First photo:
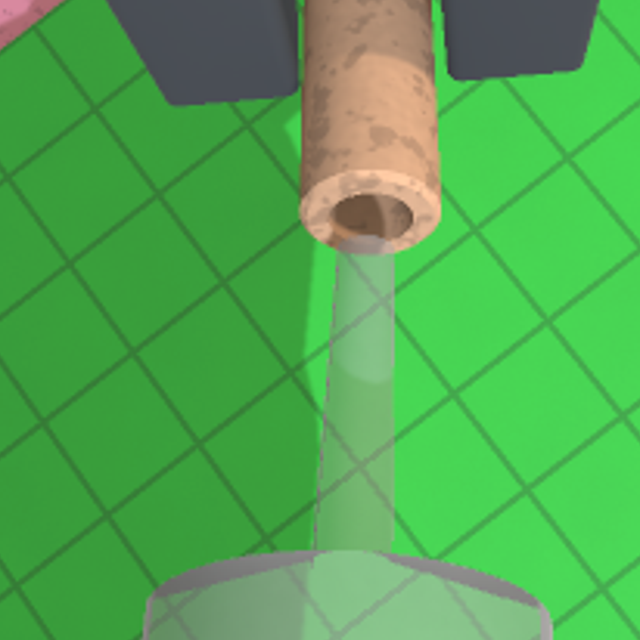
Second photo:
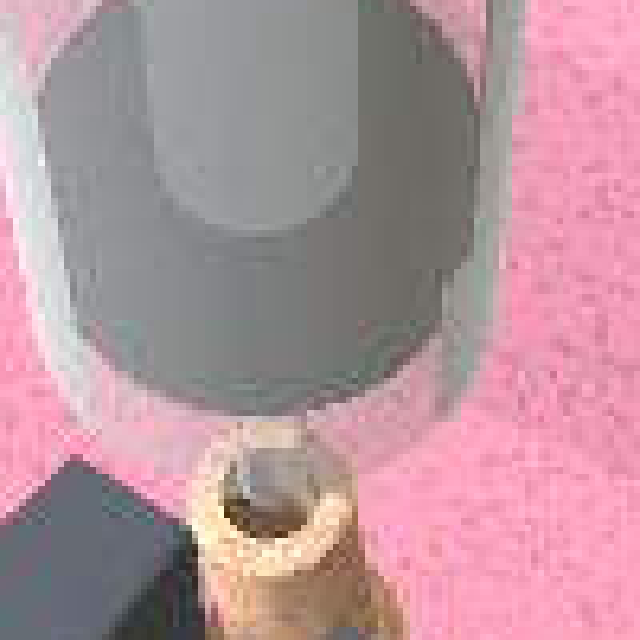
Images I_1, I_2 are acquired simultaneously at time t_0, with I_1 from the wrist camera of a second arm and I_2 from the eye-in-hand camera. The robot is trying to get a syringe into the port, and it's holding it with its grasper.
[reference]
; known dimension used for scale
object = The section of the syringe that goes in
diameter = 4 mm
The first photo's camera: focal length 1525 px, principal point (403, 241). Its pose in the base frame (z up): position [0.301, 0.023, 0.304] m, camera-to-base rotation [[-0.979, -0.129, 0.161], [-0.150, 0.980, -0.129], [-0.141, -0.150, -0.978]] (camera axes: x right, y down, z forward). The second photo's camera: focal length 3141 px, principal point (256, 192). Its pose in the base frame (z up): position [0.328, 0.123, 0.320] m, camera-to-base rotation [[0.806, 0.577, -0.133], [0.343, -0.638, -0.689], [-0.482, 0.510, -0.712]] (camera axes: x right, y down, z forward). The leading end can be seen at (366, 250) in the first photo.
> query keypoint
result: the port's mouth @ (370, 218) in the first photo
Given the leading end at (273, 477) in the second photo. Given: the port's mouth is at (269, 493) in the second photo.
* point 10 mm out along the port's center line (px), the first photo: (373, 372)
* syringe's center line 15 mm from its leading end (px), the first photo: (354, 502)
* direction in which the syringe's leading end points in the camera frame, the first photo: [0.03, -0.84, 0.54]
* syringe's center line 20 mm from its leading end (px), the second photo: (263, 292)
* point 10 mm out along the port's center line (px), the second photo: (249, 410)
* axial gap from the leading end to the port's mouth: 2.0 mm
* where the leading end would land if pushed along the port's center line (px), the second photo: (276, 493)
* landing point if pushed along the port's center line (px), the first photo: (366, 221)

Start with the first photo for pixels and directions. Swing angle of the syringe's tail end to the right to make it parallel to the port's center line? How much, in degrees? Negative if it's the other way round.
2.8

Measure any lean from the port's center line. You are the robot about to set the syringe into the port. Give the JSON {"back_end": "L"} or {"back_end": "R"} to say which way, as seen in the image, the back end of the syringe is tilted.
{"back_end": "L"}

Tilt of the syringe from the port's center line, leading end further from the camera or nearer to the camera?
nearer

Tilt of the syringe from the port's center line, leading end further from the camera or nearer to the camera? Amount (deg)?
2.8° nearer

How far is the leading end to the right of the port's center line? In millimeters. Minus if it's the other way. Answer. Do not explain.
-0.3
